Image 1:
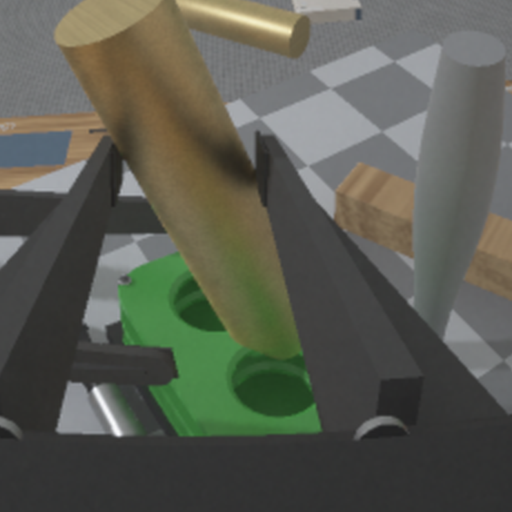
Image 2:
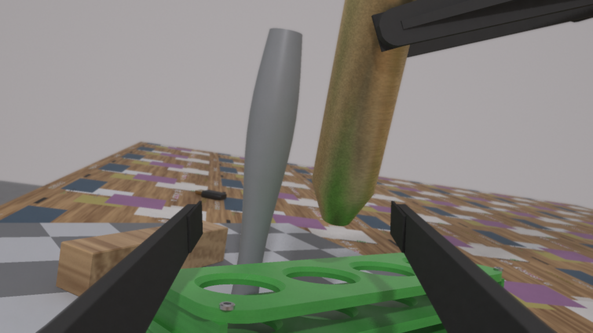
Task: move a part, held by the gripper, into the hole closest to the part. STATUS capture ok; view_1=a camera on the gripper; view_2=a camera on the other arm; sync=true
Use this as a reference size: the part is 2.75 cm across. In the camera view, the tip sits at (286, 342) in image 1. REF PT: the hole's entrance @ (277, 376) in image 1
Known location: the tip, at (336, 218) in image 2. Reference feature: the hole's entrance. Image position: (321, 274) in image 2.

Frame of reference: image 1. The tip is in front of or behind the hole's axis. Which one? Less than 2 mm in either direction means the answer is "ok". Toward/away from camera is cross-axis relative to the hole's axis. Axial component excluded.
In front
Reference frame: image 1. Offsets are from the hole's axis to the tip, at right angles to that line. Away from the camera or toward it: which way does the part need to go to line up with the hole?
away
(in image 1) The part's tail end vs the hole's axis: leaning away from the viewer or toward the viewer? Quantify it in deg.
Toward, 5 degrees
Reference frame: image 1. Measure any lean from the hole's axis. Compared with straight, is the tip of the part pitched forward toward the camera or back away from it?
The tip is pitched back away from the camera.
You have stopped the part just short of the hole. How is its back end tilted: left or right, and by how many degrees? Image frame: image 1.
Left, 22°
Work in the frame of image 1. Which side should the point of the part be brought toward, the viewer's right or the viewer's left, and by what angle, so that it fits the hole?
The viewer's left, 22°
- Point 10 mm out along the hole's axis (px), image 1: (280, 358)
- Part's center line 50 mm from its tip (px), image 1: (229, 236)
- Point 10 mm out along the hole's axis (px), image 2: (322, 252)
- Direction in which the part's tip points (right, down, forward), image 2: [-0.16, 0.92, 0.37]
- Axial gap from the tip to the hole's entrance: 25.1 mm
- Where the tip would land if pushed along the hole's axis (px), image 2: (331, 275)
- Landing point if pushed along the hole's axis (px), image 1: (279, 387)
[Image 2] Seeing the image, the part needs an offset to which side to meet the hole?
The left
